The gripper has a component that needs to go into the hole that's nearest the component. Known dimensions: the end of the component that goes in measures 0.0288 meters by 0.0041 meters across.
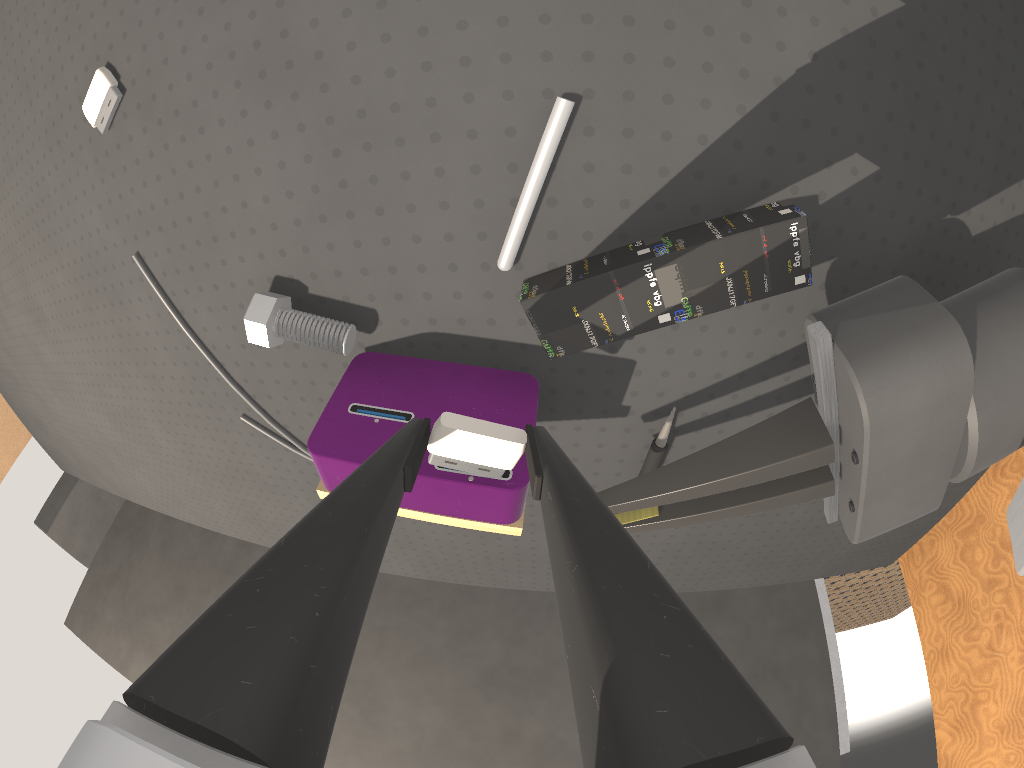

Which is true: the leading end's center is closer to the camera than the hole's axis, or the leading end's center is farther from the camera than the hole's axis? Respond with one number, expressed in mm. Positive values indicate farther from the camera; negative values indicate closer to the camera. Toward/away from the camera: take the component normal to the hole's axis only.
-3.7
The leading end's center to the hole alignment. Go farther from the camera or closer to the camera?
farther
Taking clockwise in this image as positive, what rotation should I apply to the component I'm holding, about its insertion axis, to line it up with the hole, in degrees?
+6°
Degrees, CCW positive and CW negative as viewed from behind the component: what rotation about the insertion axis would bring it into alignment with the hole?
-6°
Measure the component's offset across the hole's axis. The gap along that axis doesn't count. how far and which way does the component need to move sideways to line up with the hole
3.1 mm right
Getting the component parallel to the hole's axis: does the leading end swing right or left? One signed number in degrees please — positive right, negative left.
14
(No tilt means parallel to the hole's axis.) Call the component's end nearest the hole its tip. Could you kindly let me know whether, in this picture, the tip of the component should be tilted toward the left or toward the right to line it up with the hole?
The tip should be tilted toward the right.
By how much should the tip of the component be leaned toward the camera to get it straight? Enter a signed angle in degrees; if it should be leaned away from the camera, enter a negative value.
4°
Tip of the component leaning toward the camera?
No
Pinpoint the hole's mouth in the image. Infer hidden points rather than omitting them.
(473, 468)
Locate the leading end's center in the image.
(465, 467)
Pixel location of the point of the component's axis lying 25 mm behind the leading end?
(484, 429)
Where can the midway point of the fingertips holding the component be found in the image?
(477, 431)
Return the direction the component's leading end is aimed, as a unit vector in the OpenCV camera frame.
[-0.34, 0.65, 0.68]
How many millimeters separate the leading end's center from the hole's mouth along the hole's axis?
5.9 mm
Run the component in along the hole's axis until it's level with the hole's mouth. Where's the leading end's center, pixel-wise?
(465, 476)
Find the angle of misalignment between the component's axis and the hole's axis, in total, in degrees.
15°
